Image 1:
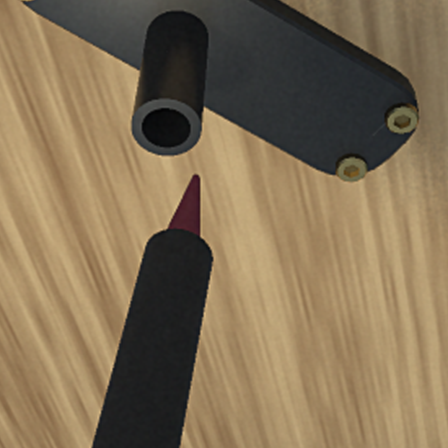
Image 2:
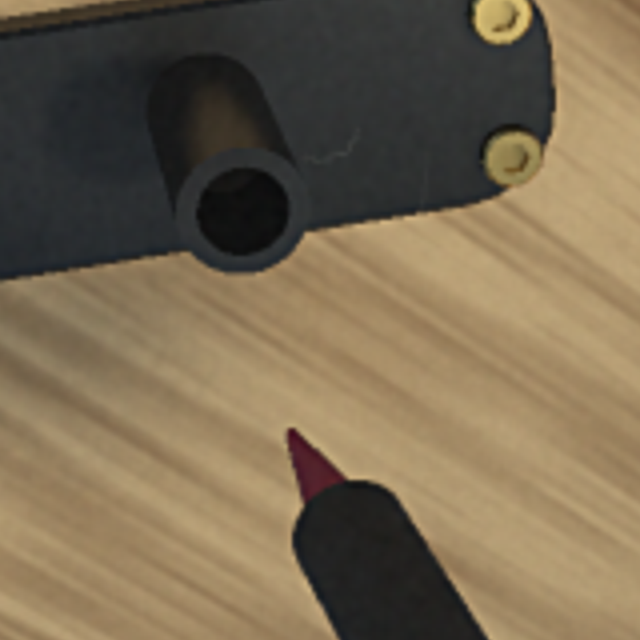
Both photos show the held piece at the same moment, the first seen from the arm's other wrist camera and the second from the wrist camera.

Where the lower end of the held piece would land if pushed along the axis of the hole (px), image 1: (203, 85)
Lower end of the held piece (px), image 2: (291, 434)
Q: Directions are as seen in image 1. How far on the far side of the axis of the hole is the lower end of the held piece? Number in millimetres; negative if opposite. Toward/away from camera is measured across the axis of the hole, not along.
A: -9.6
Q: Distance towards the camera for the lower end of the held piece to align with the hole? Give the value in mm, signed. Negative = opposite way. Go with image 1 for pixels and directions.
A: -9.6
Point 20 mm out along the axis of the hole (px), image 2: (273, 293)
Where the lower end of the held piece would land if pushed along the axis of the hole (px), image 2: (253, 323)
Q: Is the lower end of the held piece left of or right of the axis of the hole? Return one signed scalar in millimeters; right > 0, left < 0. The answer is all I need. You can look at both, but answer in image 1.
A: 5.5
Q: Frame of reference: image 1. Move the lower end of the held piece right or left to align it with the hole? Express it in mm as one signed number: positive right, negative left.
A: -5.5
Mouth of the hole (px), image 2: (243, 211)
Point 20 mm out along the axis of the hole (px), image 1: (156, 203)
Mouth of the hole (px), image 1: (166, 128)
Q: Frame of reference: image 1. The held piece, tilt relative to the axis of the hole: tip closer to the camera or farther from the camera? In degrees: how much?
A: Farther, 3.3 deg
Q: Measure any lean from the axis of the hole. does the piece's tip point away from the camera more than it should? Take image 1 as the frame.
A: yes
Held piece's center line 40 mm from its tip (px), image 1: (152, 375)
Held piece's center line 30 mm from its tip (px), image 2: (392, 606)
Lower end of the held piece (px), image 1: (196, 177)
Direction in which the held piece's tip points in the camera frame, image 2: [-0.24, -0.37, 0.90]
